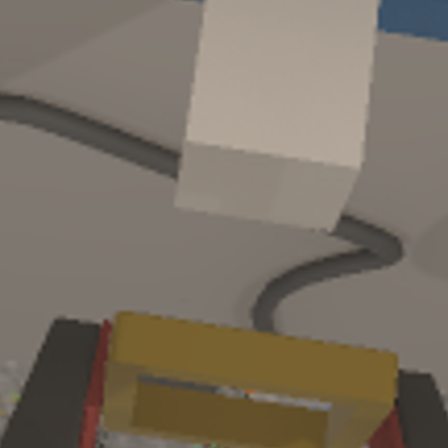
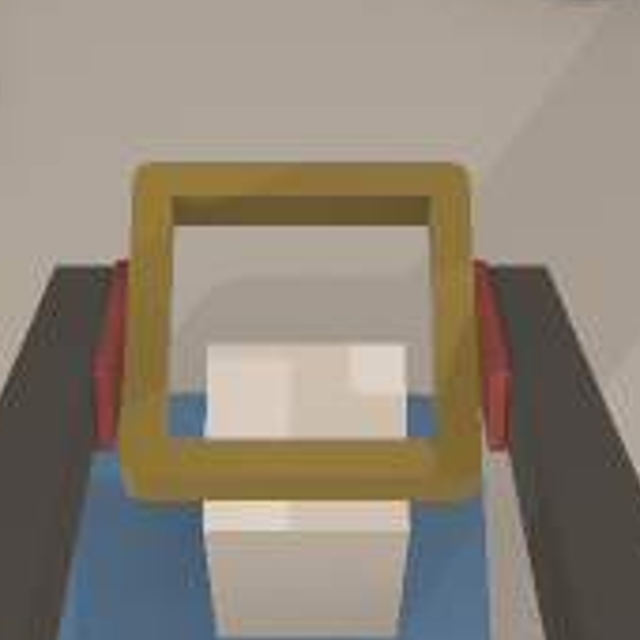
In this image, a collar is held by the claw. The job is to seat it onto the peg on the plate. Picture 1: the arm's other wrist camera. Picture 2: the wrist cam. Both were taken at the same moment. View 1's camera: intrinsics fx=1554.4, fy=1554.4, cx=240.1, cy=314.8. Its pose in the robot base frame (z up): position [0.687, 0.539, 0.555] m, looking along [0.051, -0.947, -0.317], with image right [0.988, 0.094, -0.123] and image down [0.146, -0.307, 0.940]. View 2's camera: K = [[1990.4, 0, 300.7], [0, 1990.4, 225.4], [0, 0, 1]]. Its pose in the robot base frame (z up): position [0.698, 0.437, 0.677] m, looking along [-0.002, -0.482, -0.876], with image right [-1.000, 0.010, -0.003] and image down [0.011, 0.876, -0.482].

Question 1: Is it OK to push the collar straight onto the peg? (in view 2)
Yes. It's lined up and straight, so slide it straight on.
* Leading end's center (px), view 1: [243, 369]
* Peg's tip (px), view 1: [262, 188]
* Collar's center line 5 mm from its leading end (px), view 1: [238, 408]
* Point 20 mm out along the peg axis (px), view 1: [244, 333]
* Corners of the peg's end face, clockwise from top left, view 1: [185, 140], [361, 168], [332, 231], [173, 207]
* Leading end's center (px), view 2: [301, 340]
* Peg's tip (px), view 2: [306, 434]
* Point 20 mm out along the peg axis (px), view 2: [306, 357]
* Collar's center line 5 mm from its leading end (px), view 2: [301, 318]
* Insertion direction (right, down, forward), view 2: [0.00, 0.48, 0.88]
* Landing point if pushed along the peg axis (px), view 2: [301, 438]
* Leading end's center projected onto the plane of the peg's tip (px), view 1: [267, 188]
